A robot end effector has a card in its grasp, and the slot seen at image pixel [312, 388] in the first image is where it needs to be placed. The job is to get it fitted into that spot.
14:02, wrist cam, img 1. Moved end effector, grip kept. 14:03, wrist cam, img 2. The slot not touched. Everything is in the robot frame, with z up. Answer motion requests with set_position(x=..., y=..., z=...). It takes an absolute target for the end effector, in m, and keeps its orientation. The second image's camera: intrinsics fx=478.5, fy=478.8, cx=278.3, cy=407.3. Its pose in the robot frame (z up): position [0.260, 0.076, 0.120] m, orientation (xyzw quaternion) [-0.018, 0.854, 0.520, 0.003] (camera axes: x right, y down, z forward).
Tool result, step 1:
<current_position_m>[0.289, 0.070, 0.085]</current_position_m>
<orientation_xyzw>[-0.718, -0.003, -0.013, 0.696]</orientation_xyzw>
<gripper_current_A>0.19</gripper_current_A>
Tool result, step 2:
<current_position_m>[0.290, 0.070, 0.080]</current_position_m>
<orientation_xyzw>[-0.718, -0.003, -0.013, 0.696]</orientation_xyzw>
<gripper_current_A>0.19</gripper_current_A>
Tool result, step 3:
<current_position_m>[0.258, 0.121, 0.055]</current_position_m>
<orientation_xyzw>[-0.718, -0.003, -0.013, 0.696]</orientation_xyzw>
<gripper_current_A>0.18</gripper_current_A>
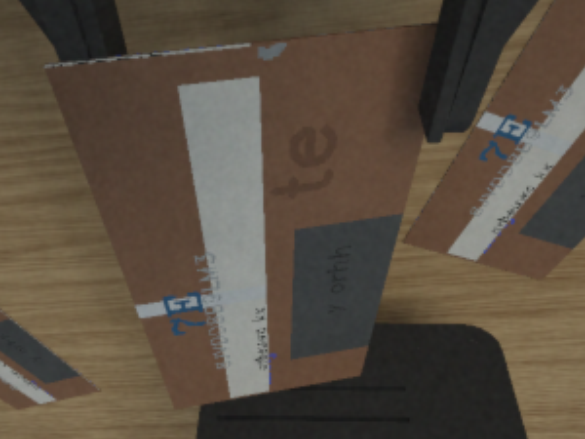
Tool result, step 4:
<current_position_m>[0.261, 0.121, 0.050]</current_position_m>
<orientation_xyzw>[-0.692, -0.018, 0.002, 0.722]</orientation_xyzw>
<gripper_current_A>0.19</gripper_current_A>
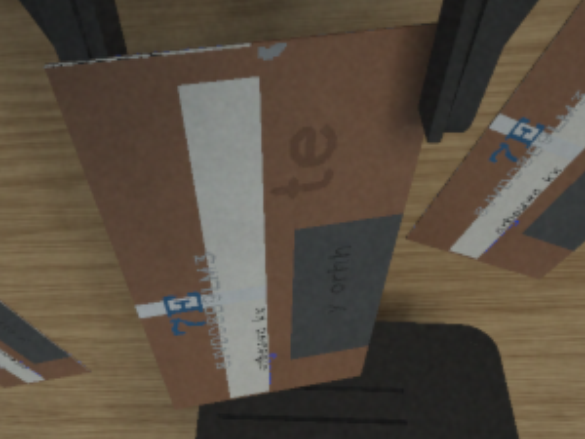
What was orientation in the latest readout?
[-0.692, -0.018, 0.002, 0.722]

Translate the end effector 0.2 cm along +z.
set_position(x=0.261, y=0.121, z=0.052)
